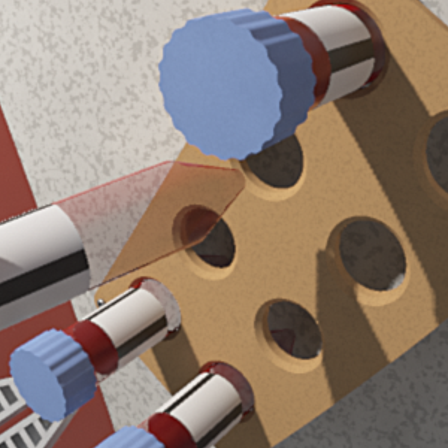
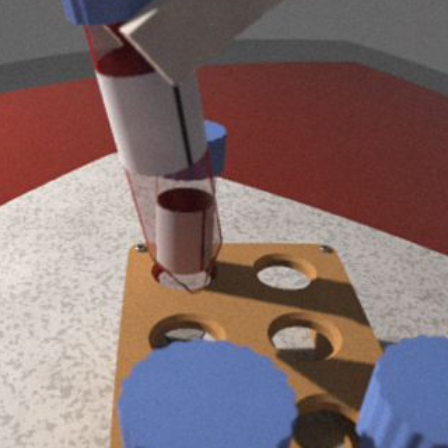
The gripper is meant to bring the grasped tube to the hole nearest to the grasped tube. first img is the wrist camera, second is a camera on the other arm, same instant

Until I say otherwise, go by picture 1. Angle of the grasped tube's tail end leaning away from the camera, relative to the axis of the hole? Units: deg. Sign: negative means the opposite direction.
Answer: 15.3
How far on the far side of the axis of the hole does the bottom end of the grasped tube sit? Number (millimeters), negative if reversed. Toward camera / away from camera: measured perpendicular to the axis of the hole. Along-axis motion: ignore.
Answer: -2.4
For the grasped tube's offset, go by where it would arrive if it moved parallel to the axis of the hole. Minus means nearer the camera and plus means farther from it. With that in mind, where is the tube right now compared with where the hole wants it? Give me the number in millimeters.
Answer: -2.4 mm
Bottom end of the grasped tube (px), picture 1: (238, 179)
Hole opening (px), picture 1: (266, 156)
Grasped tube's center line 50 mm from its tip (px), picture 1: (86, 240)
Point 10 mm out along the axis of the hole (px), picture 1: (249, 165)
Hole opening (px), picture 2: (187, 337)
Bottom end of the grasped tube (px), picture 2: (195, 287)
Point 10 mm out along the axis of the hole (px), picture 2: (187, 315)
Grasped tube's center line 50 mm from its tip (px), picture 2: (167, 167)
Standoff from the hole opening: 20.9 mm
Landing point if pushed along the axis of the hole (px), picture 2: (194, 334)
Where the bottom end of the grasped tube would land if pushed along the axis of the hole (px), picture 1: (274, 159)
